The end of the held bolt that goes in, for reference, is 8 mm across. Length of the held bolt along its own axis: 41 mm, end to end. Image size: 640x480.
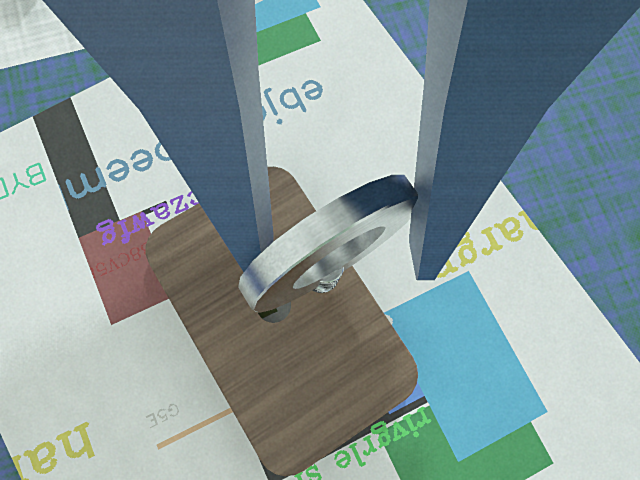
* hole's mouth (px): [273, 305]
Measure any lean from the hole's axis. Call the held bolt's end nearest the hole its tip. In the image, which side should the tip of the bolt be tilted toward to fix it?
Right
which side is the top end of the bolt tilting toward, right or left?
right
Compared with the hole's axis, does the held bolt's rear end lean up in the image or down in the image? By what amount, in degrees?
4° up
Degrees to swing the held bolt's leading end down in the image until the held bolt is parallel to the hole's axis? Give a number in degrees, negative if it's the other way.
-4
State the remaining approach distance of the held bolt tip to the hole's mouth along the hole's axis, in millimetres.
Unclear when looking along the axis: about 3 to 15 mm. A side view would help.
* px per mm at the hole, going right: 4.1
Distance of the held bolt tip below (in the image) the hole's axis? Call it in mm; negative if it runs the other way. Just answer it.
-5.5
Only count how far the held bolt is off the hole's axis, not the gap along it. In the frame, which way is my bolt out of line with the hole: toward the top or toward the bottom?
top
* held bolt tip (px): [321, 276]
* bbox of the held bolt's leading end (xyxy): [304, 260, 337, 293]
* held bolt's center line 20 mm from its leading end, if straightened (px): [322, 258]
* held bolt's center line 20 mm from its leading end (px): [330, 251]
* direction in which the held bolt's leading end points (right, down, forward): [-0.11, 0.30, 0.95]
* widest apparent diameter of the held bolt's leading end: 34 px
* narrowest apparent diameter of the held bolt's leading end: 32 px
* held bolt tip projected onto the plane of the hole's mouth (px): [320, 283]
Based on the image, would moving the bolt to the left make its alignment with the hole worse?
No
